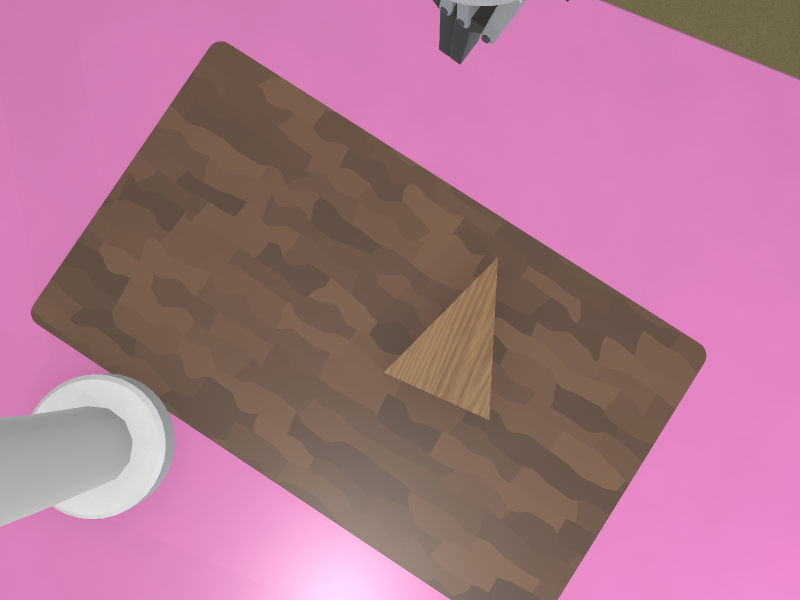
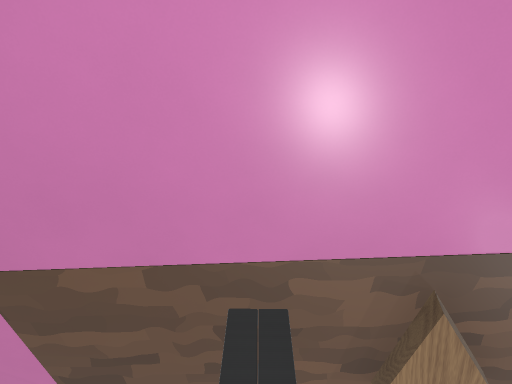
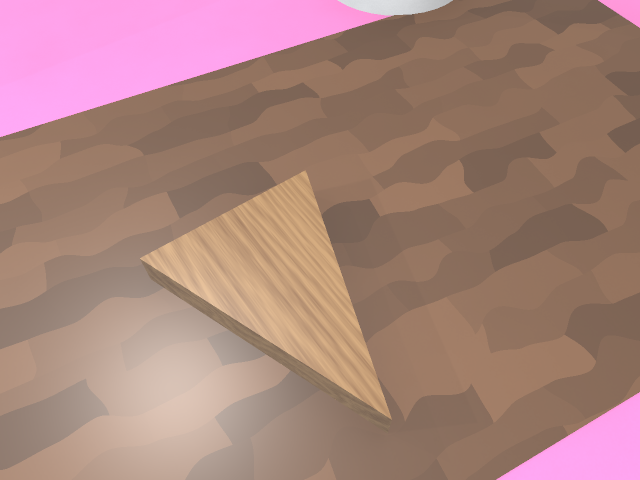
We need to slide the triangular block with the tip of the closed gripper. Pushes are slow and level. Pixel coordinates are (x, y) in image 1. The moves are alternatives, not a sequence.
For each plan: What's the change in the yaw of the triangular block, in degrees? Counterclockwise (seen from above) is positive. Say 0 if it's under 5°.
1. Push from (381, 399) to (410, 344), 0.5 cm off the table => -29
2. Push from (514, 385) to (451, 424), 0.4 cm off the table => -30
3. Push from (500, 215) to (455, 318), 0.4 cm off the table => -16
